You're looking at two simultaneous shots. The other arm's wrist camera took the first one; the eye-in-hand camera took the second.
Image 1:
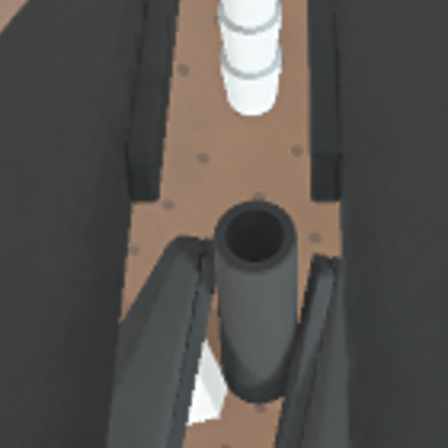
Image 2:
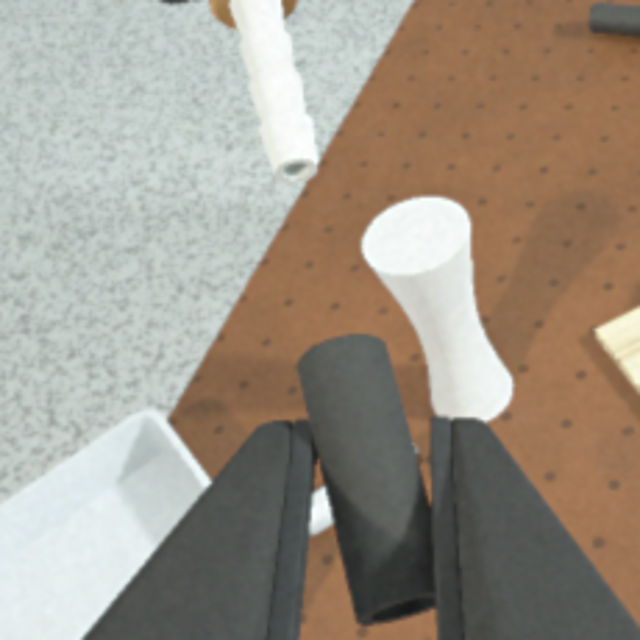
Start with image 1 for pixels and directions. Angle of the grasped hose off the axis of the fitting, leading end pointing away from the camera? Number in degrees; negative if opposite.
0
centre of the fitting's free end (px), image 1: (251, 95)
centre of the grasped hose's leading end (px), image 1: (255, 235)
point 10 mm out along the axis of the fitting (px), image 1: (253, 156)
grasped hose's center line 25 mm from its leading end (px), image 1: (259, 353)
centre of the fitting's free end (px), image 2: (296, 170)
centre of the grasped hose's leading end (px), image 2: (341, 354)
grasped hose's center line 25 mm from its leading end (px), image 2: (398, 579)
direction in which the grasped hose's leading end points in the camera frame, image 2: [-0.28, -0.86, 0.42]
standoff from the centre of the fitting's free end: 24 mm
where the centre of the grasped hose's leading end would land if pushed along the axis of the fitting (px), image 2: (296, 171)
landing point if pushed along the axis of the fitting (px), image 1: (251, 95)
